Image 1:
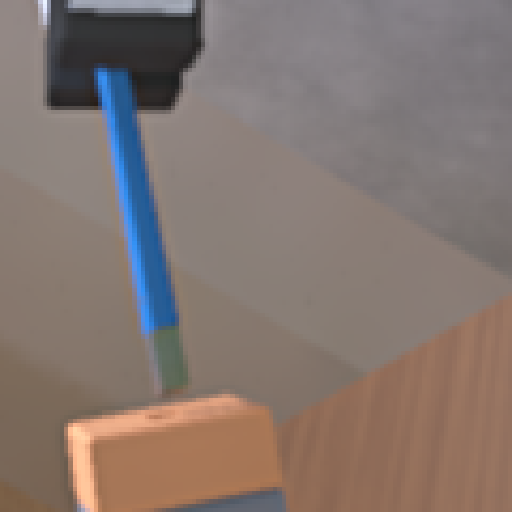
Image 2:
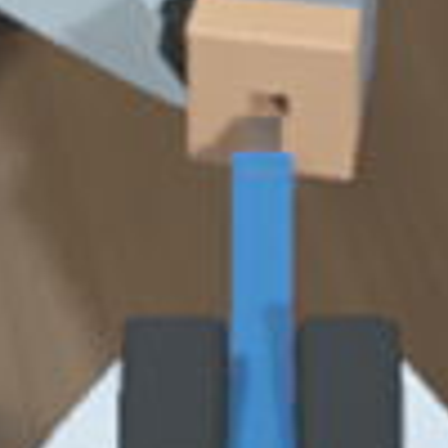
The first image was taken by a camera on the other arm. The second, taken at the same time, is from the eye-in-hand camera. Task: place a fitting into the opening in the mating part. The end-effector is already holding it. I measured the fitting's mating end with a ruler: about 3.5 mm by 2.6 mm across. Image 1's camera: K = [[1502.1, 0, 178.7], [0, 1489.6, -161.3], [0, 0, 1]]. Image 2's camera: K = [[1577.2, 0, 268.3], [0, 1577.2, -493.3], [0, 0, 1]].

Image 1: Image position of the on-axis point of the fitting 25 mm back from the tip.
(122, 123)

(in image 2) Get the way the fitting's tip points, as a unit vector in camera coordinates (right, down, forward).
[0.00, -0.27, 0.96]

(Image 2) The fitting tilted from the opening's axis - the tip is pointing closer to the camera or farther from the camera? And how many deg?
farther, 3°

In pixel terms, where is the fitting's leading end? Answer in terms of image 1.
(173, 392)

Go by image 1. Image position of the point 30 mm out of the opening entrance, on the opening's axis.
(115, 81)

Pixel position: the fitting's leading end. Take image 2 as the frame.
(263, 127)

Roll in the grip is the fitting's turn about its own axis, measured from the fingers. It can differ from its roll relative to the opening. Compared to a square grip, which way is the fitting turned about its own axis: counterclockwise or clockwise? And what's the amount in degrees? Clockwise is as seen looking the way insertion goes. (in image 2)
Can't tell exactly from this view: somewhere between 13° clockwise and 16° counterclockwise. I'd look again from closer, or from another side.

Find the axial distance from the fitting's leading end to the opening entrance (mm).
1.8 mm

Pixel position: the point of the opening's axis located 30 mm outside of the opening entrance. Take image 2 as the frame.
(206, 343)

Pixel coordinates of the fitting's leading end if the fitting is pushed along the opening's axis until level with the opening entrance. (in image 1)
(176, 413)

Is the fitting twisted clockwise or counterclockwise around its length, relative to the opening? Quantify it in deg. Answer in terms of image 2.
Can't tell exactly from this view: somewhere between 15° clockwise and 15° counterclockwise. I'd look again from closer, or from another side.

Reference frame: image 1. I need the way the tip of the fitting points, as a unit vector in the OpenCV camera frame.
[0.20, 0.89, -0.42]

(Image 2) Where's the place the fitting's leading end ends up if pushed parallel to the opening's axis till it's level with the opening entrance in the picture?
(266, 116)

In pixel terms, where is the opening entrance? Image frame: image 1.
(163, 415)

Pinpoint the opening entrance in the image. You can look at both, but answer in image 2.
(268, 106)

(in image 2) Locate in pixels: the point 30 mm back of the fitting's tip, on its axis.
(261, 370)

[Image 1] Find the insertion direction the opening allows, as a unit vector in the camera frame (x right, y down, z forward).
[0.15, 0.95, -0.27]

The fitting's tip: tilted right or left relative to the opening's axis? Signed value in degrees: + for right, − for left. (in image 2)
-9

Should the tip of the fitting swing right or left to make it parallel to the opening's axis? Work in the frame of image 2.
right

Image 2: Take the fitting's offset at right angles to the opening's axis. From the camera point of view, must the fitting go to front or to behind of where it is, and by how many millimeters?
To front, 1.2 mm

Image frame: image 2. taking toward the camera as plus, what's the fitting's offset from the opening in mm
-1.2 mm
